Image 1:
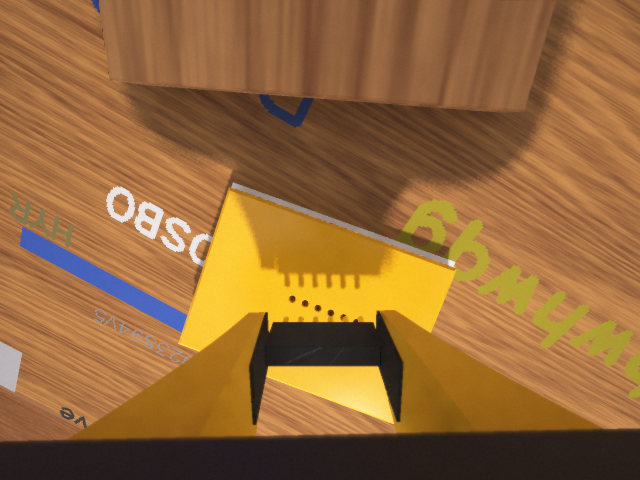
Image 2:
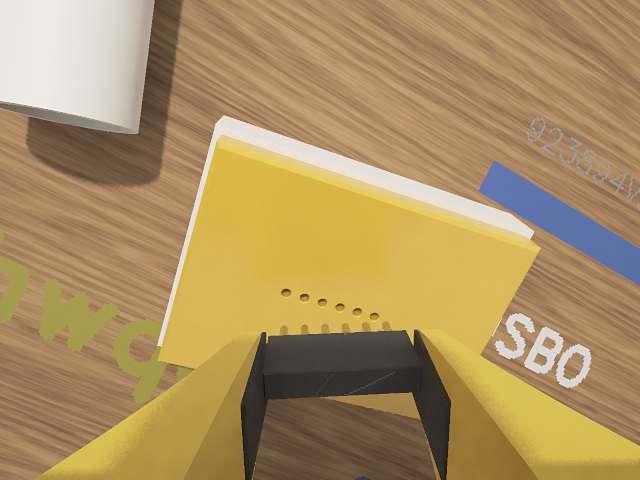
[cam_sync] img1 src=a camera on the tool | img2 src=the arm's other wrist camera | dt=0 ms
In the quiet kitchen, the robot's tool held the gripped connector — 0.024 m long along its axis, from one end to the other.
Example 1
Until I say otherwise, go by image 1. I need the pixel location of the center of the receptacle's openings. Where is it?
(324, 310)
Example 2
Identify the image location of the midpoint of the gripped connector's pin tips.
(323, 318)
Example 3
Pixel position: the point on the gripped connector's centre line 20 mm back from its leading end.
(322, 348)
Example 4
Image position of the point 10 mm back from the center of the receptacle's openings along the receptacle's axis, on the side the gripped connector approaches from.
(323, 318)
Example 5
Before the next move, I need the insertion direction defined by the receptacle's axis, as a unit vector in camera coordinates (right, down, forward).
[0.06, -0.09, 0.99]
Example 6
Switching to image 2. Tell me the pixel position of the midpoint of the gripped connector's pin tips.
(335, 327)
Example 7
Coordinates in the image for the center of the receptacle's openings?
(331, 305)
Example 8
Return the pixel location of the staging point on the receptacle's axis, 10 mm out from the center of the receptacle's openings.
(334, 326)
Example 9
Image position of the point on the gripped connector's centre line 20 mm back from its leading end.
(341, 371)
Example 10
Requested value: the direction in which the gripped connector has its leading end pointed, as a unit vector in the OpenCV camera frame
[-0.06, -0.27, 0.96]
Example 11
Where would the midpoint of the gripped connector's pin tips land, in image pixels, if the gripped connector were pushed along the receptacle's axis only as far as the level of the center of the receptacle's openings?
(331, 305)
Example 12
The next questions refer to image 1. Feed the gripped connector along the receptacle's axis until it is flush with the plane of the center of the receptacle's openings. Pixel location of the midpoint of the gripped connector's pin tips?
(324, 310)
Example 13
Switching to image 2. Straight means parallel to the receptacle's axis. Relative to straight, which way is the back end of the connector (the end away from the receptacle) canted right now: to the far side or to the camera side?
Camera side
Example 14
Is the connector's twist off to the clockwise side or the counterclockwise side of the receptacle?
counterclockwise
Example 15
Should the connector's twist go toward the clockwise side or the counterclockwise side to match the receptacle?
clockwise
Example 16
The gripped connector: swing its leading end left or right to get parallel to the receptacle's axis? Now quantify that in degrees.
Left, 1°
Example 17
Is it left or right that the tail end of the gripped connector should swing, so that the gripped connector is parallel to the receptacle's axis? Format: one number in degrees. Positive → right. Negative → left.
+1
